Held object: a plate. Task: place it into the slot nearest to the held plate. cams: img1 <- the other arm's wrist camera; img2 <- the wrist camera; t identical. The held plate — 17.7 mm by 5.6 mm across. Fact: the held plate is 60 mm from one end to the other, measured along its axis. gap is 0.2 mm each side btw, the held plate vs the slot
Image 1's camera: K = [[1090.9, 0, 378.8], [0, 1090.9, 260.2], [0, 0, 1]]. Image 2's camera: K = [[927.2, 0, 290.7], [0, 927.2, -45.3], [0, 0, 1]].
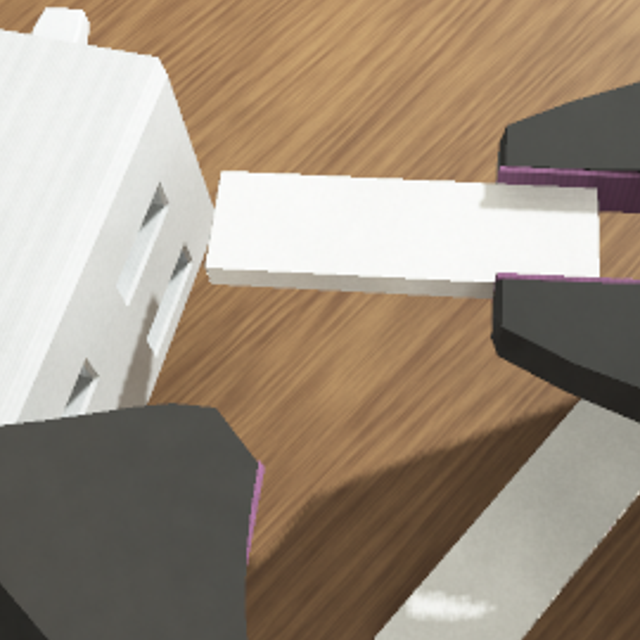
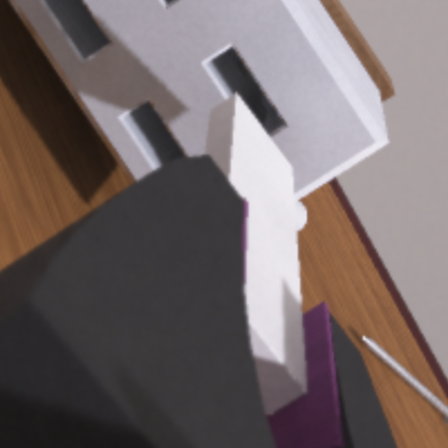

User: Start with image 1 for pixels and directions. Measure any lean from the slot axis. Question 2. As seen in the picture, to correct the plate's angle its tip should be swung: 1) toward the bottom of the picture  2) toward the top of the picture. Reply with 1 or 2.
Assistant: 2
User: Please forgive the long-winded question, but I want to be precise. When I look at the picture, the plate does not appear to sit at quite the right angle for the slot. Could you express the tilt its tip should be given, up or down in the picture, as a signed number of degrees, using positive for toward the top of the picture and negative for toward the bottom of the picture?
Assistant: +9°
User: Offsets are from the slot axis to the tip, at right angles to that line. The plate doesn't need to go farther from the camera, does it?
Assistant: No, it doesn't.
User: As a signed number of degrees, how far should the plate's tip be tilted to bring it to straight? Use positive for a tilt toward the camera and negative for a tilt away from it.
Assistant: -5°
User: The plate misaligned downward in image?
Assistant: No
